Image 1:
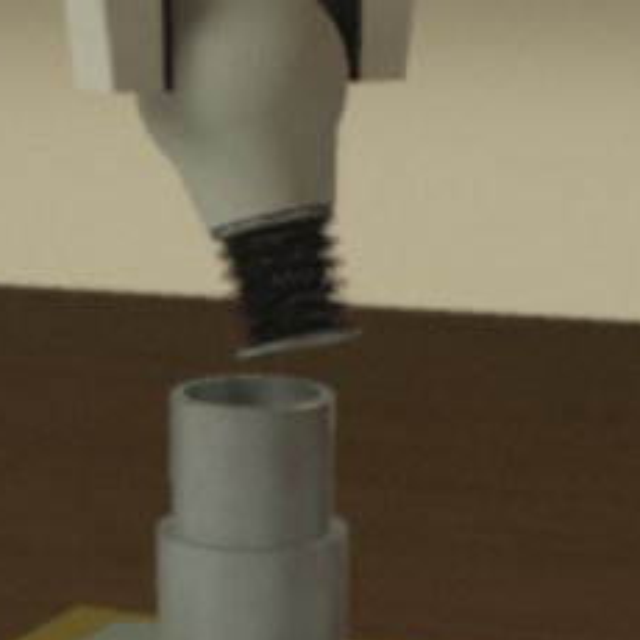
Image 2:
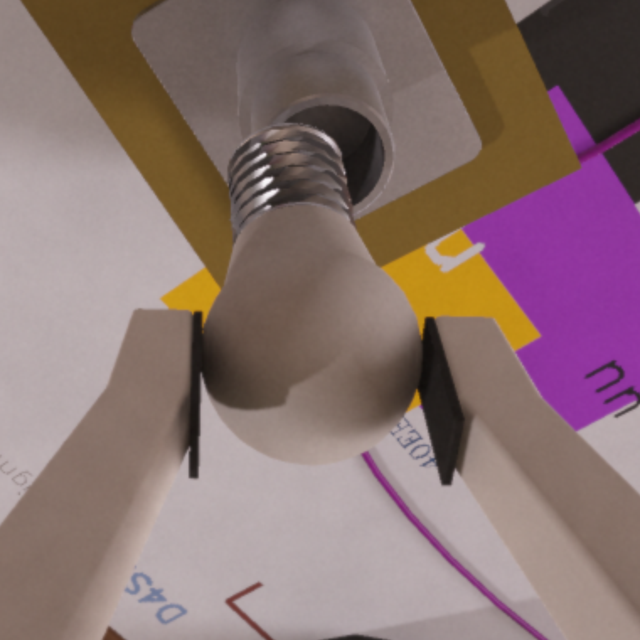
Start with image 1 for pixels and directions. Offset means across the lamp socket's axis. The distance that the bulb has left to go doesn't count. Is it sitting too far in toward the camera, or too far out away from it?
Too far out away from it
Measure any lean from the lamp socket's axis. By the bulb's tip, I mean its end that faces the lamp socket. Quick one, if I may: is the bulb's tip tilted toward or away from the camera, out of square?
Toward
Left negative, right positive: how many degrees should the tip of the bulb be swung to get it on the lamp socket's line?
-13°
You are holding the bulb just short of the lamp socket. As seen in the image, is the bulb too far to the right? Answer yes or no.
Yes
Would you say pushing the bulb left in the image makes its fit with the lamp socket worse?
No
